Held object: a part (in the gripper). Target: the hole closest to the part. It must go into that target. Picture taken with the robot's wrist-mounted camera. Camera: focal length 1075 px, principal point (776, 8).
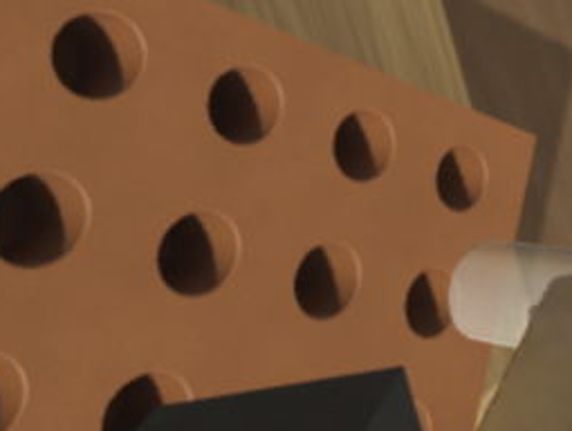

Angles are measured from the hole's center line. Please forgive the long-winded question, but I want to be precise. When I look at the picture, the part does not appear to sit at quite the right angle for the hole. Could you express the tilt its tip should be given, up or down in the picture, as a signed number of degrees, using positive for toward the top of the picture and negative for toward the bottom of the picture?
-3.7°
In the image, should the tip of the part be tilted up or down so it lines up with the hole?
down
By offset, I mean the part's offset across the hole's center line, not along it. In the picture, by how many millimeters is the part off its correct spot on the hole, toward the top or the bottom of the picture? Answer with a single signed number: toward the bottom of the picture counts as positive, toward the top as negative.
+3.6 mm
